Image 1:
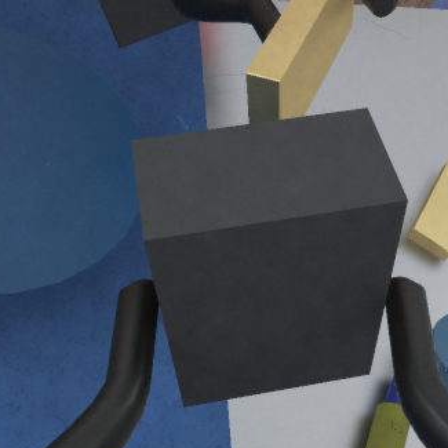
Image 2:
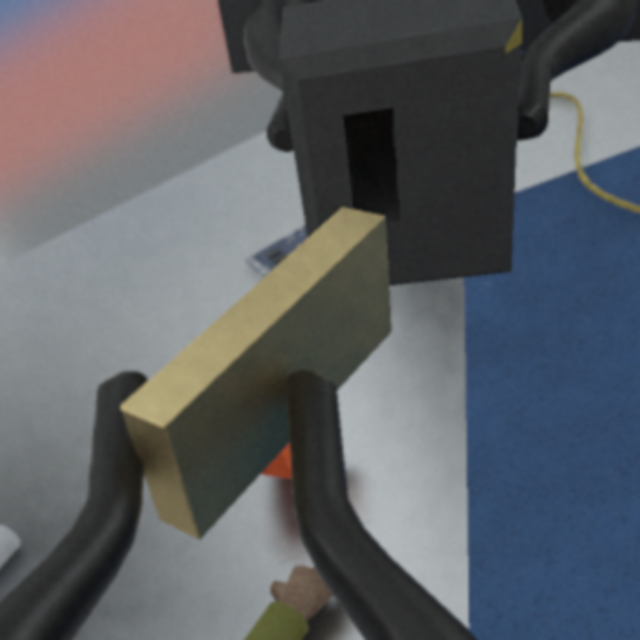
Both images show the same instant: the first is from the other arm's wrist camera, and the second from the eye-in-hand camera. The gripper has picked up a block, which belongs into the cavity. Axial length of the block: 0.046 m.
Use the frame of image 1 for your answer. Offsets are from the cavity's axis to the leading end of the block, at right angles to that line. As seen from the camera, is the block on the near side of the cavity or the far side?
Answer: far

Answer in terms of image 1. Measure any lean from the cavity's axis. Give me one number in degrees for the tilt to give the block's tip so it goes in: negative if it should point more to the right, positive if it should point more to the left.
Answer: -33.1°

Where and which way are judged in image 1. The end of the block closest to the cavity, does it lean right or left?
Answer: It leans left.

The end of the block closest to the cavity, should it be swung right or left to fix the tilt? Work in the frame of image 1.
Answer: It should be swung right.

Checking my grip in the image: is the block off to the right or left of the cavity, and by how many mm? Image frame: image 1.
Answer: Right, 1.3 mm

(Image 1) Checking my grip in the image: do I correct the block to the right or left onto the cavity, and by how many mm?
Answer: Left, 1.3 mm

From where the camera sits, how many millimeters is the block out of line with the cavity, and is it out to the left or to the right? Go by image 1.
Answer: 1.3 mm, to the right
